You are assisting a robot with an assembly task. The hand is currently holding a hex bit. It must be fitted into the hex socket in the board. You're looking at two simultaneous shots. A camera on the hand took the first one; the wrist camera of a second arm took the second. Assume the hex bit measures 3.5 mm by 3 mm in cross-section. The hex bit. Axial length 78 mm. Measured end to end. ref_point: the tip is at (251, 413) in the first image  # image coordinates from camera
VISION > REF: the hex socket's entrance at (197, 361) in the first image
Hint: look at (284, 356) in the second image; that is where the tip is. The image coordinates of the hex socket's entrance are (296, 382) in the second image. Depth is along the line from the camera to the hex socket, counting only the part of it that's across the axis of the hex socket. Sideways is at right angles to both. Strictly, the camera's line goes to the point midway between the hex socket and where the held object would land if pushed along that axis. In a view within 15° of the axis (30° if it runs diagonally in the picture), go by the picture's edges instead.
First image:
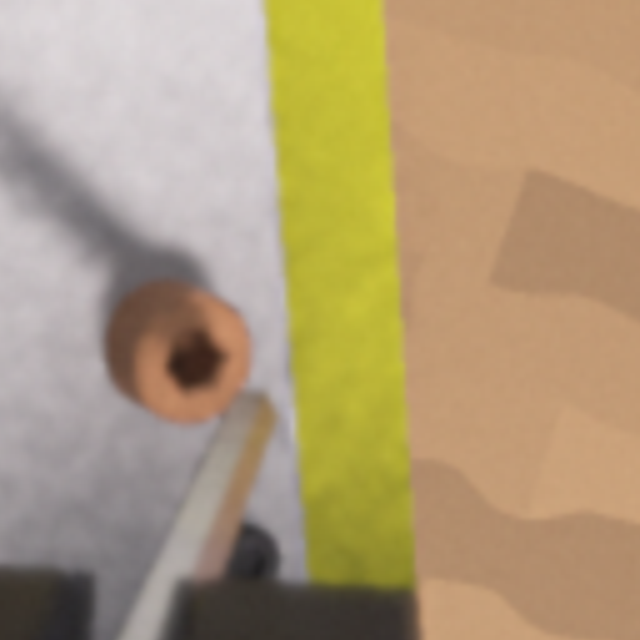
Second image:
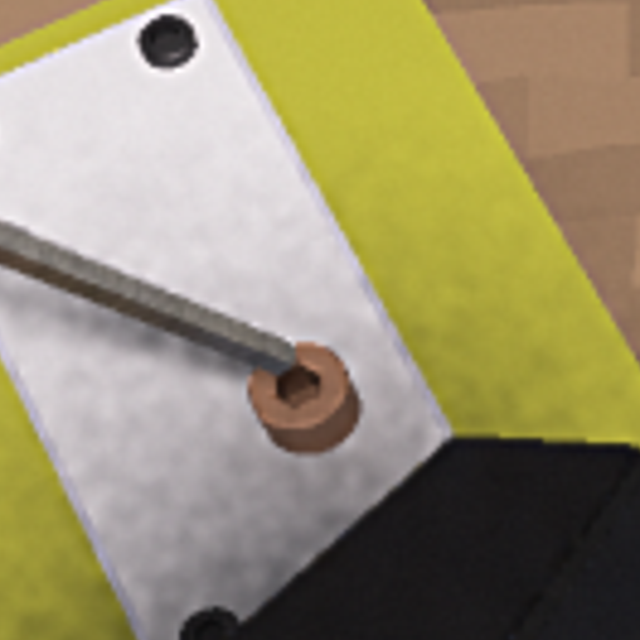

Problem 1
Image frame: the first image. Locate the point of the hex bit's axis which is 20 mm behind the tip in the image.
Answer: (224, 477)

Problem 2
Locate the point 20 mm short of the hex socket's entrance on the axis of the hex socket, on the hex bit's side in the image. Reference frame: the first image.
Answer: (353, 439)

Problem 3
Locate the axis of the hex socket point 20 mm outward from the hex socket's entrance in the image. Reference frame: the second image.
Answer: (231, 256)

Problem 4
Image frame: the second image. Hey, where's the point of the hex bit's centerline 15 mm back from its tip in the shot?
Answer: (137, 297)

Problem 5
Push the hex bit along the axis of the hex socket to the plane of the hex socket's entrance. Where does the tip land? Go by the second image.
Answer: (305, 398)

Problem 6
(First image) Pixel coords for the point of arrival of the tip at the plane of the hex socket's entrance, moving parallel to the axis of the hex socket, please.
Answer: (200, 387)

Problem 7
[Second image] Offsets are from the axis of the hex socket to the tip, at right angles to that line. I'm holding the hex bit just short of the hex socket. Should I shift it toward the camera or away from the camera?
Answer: I should shift it away from the camera.

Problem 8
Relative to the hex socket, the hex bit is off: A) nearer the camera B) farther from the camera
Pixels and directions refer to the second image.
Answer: A

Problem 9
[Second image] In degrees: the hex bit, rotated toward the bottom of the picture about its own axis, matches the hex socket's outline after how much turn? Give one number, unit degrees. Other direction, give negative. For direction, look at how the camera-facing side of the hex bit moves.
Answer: -9

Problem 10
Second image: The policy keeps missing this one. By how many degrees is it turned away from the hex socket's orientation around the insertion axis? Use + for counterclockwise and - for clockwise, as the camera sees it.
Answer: -9°

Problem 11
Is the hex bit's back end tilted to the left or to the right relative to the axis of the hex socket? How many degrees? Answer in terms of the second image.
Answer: 31 deg left

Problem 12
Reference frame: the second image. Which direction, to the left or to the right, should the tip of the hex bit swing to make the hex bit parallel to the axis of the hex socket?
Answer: left

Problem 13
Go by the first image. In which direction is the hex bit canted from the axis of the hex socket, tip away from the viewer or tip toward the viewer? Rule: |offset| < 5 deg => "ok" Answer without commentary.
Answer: away

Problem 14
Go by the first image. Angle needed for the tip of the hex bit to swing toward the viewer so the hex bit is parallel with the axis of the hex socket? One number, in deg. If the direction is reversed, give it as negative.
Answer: 31
